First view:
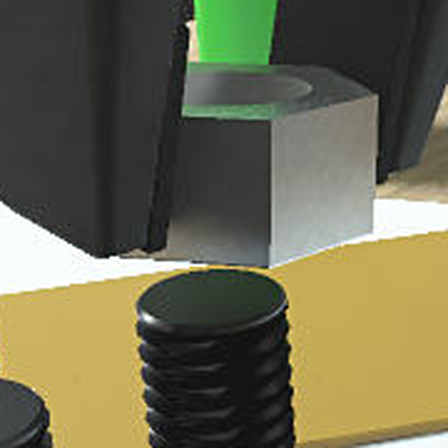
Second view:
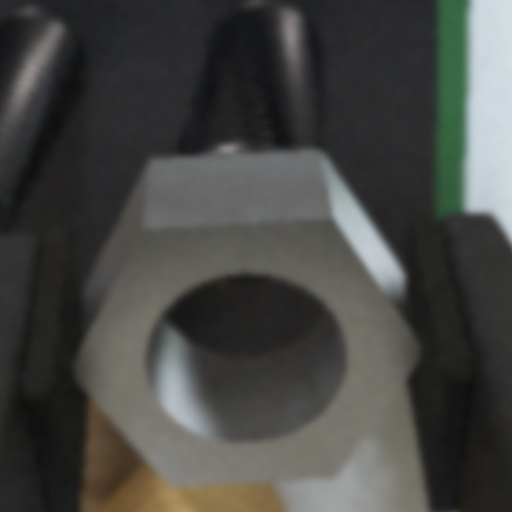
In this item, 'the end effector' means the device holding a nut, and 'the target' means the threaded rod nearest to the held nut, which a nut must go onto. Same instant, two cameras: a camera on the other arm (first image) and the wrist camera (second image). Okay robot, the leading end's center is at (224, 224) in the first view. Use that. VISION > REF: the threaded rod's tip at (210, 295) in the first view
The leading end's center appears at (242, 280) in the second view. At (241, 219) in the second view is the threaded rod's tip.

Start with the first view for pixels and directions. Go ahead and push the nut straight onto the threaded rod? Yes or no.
No. Swing the nut's tail end 3.9° to the left and 3.5° toward the viewer, pivoting on its leading end. Shift the nut 2 mm to the left and 1 mm away from the viewer. Then push it straight on.
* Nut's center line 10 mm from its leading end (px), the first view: (224, 125)
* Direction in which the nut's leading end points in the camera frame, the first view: [0.01, 0.94, 0.34]
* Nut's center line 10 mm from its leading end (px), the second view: (245, 338)
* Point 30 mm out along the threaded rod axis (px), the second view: (214, 397)
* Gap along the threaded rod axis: 8 mm
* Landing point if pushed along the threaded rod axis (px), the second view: (248, 240)
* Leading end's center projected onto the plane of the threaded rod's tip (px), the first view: (230, 298)
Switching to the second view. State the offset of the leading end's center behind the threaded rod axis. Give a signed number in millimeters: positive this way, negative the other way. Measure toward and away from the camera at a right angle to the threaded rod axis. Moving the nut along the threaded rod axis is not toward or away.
2
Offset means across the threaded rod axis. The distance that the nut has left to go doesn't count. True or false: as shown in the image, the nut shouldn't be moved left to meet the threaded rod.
False
